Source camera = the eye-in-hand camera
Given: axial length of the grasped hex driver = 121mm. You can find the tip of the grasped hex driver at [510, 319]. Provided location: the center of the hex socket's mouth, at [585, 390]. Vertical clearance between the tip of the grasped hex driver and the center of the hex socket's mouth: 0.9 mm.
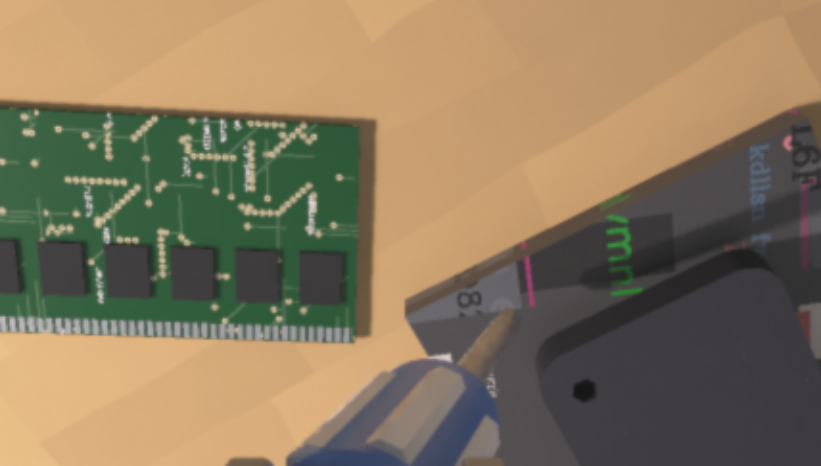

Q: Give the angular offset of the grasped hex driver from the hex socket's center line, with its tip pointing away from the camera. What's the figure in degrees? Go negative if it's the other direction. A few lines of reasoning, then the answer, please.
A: Tip at [510, 319]
50 mm back along its center line: [466, 379]
If it were straight, that would be at [534, 439]
The difference has a component of 67.8 px closer to the camera
At about 5.15 px/mm, that's 67.8 / 5.15 = 13.2 mm
Its tail end leans asin(13.2 / 50) = 15° that way, so its tip points farther from the camera
Answer: 15
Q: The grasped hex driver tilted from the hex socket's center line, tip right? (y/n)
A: yes
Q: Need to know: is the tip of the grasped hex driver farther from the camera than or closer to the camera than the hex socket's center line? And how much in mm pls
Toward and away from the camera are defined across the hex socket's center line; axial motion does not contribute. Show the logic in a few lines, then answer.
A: Tip at [510, 319], hex socket at [585, 390]
Gap along the axis ≈ 0.9 mm
Pushed straight in, it lands at [510, 318]
Its miss has a component of 88.8 px closer to the camera
Scale that way ≈ 4.11 px/mm
Offset = 88.8 / 4.11 = 21.6 mm
Answer: closer, 21.6 mm
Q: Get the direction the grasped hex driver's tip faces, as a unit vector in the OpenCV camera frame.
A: [0.16, -0.19, 0.97]
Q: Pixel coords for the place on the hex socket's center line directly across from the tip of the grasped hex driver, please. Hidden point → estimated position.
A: [586, 392]
